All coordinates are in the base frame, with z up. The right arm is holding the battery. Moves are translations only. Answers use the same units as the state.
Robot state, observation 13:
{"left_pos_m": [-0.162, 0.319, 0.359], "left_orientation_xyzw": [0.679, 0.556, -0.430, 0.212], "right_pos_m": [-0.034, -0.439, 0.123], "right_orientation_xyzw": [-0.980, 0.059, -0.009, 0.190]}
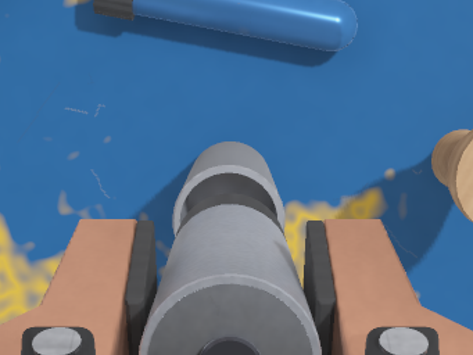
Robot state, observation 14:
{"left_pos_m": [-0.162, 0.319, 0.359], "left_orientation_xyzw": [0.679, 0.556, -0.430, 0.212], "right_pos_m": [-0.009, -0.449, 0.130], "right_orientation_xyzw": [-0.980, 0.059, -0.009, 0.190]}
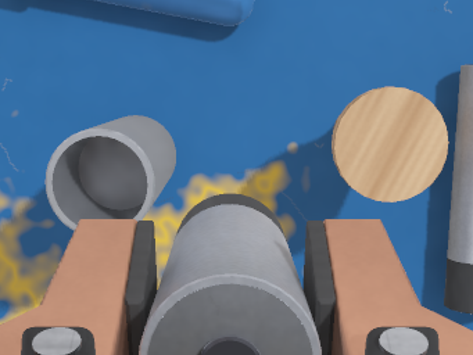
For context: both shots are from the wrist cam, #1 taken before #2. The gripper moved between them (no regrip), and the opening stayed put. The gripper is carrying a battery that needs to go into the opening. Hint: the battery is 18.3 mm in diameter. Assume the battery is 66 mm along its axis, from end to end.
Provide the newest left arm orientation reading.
[0.679, 0.556, -0.430, 0.212]
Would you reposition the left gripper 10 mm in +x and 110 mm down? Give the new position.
[-0.152, 0.319, 0.249]
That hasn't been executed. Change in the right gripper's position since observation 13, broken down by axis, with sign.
[0.025, -0.010, 0.007]
